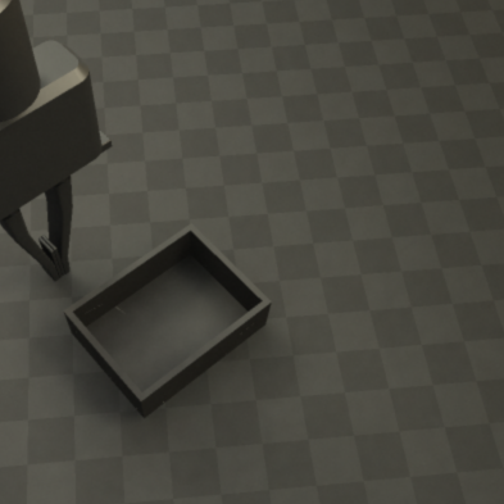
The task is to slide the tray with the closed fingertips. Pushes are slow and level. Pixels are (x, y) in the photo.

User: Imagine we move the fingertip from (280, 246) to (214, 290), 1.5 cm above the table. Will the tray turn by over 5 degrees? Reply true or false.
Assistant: false
